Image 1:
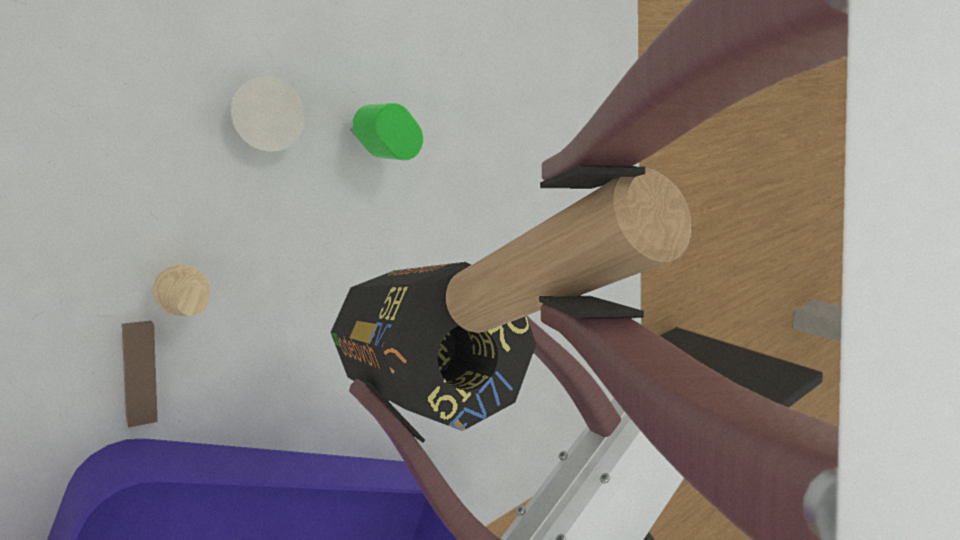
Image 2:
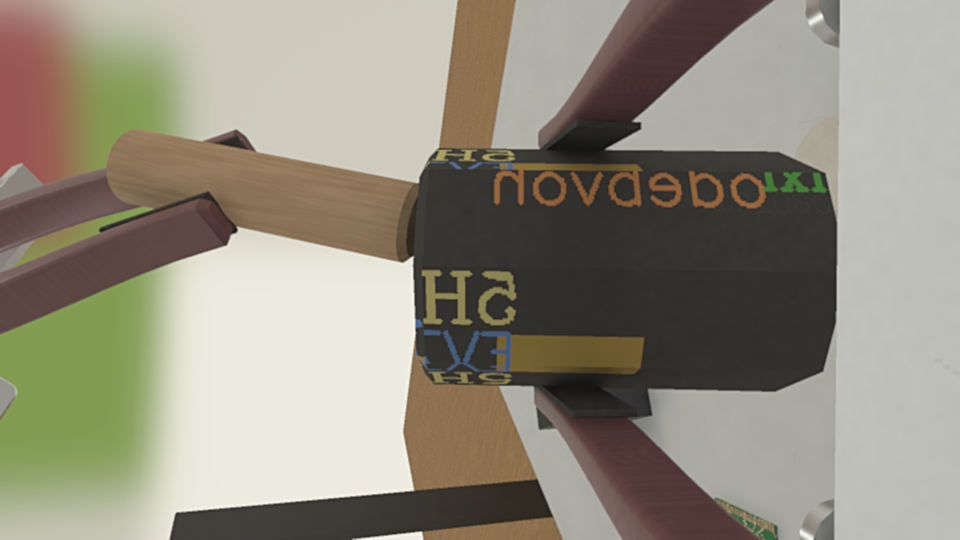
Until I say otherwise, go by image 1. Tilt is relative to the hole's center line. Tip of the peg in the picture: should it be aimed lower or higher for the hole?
higher
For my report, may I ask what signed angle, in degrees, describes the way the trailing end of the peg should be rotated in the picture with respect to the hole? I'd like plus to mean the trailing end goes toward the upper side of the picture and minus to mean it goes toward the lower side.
-13.5°
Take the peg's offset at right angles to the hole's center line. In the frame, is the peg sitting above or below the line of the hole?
Above
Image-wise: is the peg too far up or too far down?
Too far up
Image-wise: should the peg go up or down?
Down
